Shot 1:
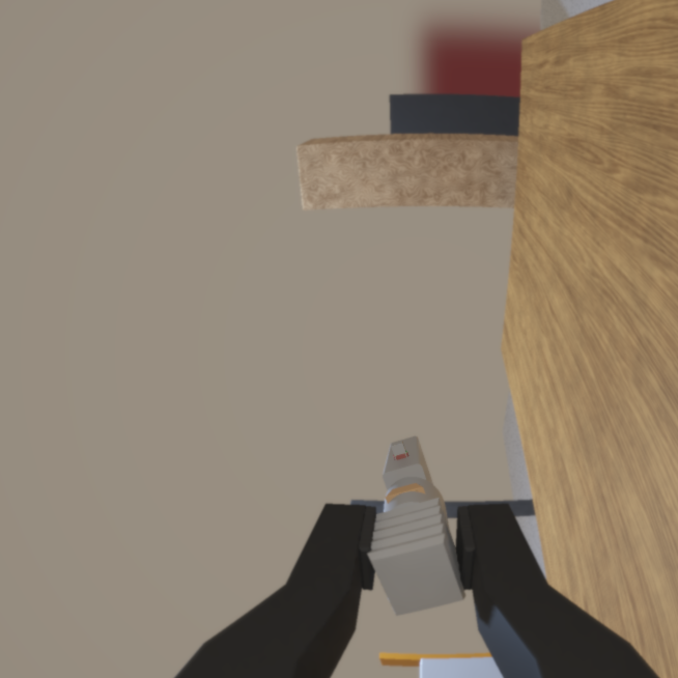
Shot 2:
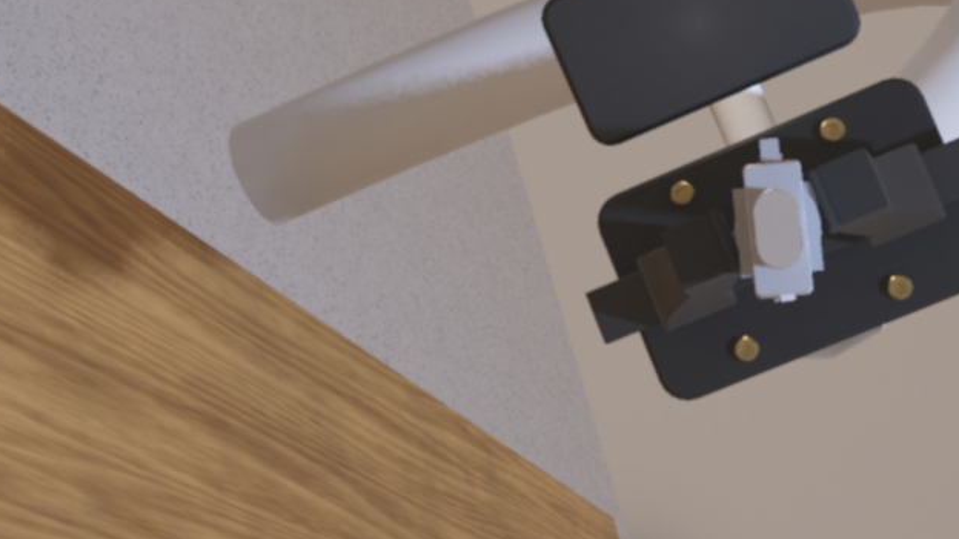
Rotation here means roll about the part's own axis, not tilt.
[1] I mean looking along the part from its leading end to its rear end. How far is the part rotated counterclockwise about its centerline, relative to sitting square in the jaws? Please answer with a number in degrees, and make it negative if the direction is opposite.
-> -17
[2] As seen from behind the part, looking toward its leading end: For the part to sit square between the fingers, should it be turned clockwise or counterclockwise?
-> clockwise
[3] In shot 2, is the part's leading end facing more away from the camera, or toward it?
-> toward
